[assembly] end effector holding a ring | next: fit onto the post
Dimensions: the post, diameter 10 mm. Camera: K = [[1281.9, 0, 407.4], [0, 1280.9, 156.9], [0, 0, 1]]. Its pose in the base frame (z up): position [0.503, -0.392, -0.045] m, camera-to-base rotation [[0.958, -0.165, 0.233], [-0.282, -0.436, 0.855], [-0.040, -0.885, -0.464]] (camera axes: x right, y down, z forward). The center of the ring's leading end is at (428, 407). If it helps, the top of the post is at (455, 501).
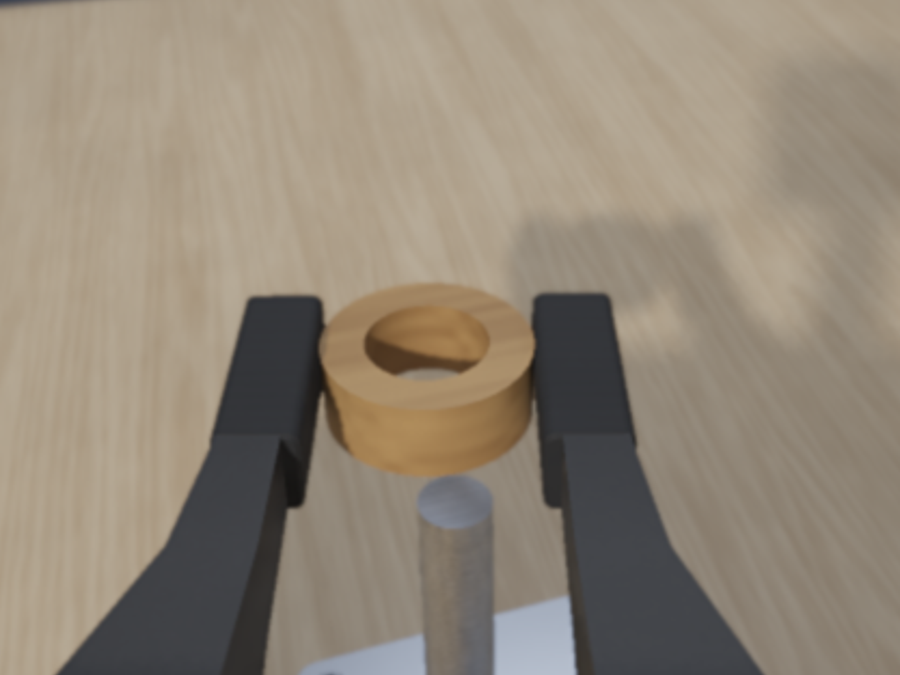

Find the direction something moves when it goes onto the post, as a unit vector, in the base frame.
[0.00, 0.00, -1.00]

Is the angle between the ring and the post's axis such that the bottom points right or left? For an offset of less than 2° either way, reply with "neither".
neither

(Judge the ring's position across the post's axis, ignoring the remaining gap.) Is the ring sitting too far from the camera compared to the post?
Yes

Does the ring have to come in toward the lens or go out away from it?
in

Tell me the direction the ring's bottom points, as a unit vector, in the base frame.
[0.00, 0.00, -1.00]

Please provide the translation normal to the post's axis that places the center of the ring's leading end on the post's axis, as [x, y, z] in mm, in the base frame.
[2.0, -3.5, 0.0]
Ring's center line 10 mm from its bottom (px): (426, 343)
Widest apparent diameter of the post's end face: 76 px
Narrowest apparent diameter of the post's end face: 53 px
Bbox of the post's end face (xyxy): [417, 475, 493, 528]
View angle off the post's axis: 47°
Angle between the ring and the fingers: 90°
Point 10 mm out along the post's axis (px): (453, 441)
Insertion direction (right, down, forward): [0.04, 0.88, 0.46]
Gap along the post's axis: 13 mm
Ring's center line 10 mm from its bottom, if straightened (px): (426, 343)
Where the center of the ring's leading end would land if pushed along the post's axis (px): (432, 487)
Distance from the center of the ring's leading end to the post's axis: 4 mm
